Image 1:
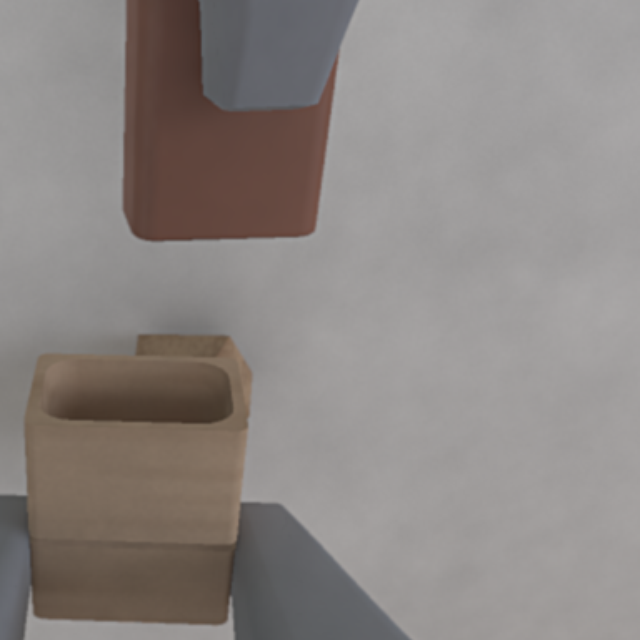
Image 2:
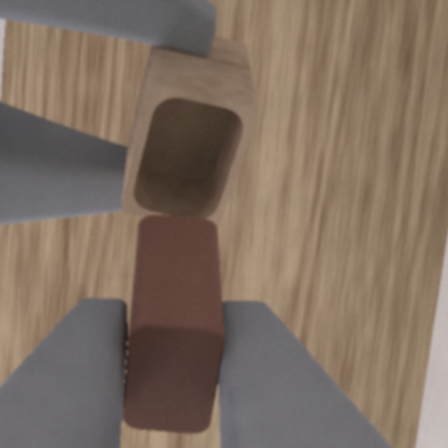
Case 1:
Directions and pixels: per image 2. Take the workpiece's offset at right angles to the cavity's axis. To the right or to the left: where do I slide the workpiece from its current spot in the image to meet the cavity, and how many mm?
To the right, 2.1 mm
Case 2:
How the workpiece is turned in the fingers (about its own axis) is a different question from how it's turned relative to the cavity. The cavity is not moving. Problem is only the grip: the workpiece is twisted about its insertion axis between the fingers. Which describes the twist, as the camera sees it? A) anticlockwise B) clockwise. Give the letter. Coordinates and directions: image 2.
B
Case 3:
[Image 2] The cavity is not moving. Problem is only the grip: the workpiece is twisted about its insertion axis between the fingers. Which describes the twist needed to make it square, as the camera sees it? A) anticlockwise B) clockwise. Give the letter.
A
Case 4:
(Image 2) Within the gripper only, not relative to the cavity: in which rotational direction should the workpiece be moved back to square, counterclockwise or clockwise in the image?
Counterclockwise
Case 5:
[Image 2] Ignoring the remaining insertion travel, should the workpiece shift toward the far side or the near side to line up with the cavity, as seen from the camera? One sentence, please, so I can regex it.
It should shift toward the near side.
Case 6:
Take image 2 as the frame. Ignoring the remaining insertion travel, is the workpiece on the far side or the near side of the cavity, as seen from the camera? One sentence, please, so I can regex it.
It is on the far side.
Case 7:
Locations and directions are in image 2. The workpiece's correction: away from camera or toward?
Toward the camera.
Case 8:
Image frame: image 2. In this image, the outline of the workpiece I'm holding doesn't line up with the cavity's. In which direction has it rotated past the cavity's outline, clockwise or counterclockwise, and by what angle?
Counterclockwise, 9°.
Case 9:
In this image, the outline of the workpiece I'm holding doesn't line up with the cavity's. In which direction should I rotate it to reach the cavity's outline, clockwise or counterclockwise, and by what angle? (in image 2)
Clockwise, 9°.
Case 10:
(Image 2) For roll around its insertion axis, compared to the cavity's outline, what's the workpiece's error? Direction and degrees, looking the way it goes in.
Counterclockwise 9°
